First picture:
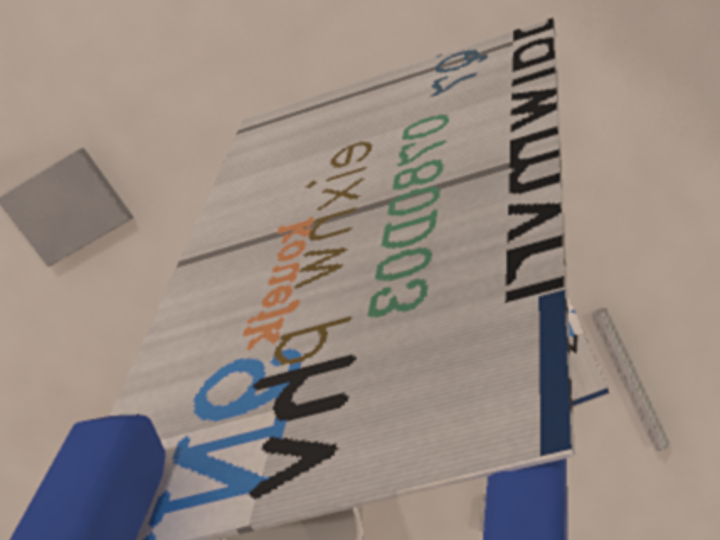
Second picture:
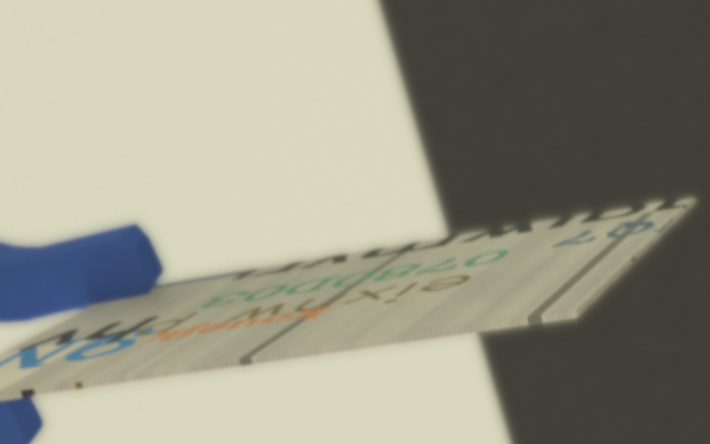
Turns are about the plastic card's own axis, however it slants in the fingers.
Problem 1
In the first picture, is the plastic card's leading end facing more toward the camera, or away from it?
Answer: Away

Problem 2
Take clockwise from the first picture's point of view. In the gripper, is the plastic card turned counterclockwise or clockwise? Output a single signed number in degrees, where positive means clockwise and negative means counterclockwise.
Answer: -15

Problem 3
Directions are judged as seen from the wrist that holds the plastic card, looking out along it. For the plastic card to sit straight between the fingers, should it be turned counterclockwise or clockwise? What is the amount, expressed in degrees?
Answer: Clockwise, 15 degrees

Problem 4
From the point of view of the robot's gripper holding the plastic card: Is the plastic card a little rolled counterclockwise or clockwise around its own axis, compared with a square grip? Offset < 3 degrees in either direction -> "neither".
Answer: Counterclockwise
